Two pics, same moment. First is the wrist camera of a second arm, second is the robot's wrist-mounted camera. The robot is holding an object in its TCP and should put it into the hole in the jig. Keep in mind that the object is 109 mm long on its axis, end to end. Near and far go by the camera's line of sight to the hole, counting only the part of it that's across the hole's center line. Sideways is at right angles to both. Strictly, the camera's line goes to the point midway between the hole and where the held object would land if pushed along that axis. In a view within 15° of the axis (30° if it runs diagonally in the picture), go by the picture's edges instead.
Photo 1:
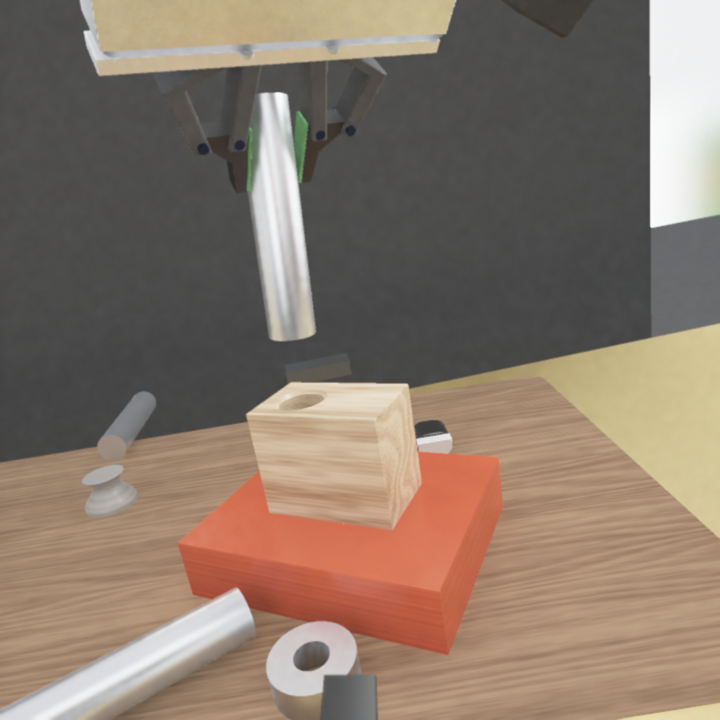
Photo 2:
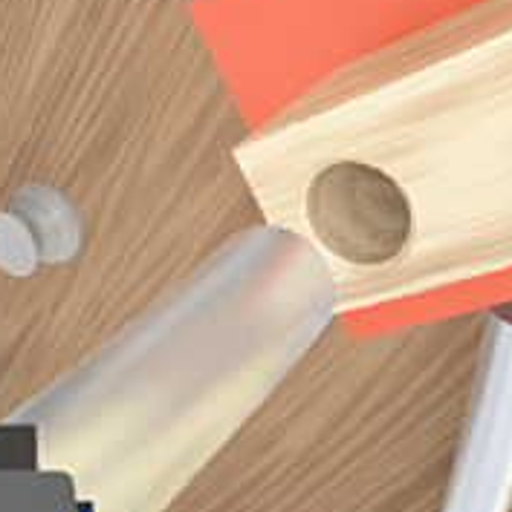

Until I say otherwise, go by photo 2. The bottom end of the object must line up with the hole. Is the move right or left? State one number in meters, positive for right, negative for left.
0.0022
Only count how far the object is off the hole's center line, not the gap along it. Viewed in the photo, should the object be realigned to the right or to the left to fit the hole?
Right
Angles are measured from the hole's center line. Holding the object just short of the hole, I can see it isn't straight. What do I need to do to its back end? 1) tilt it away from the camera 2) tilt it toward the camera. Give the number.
1
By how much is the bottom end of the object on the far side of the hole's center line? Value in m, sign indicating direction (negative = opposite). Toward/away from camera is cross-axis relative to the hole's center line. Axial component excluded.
-0.0021
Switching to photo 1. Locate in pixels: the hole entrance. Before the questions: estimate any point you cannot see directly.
[300, 399]
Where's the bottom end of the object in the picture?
[292, 334]
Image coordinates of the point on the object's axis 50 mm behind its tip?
[279, 233]
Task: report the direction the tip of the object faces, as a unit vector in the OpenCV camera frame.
[0.09, 0.95, 0.31]
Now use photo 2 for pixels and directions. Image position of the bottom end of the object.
[275, 284]
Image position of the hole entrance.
[353, 218]
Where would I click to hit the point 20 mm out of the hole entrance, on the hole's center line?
[312, 262]
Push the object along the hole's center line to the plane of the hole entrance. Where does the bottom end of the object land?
[351, 205]
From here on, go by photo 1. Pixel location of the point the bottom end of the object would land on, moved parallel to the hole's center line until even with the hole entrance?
[305, 397]
